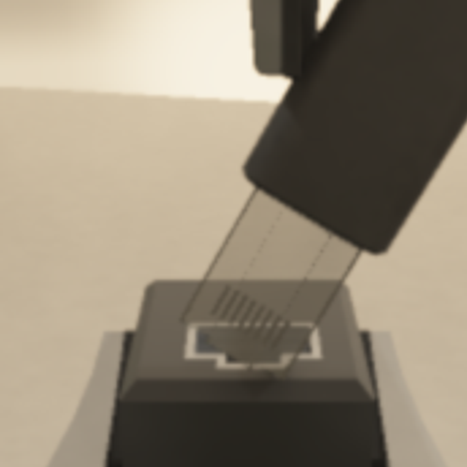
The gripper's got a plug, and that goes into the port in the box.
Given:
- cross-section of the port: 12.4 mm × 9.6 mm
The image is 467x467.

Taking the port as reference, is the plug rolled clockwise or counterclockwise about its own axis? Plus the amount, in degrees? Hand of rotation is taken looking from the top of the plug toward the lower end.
10° clockwise
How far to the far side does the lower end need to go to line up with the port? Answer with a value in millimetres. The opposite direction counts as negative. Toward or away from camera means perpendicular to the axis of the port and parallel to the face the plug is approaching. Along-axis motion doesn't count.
8.0
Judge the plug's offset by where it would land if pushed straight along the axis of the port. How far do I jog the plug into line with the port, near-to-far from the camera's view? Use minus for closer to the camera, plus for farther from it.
+8.0 mm
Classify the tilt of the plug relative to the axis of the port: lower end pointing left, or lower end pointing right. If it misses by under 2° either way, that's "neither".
left
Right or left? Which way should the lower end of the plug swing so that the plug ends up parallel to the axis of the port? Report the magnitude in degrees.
30° right
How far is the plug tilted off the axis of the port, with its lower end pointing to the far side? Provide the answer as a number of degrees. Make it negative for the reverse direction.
-7
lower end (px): [235, 343]
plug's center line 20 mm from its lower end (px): [339, 167]
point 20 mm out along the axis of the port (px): [253, 157]
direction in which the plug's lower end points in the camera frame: [-0.49, 0.83, 0.26]
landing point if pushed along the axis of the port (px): [235, 373]
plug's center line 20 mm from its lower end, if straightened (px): [234, 144]
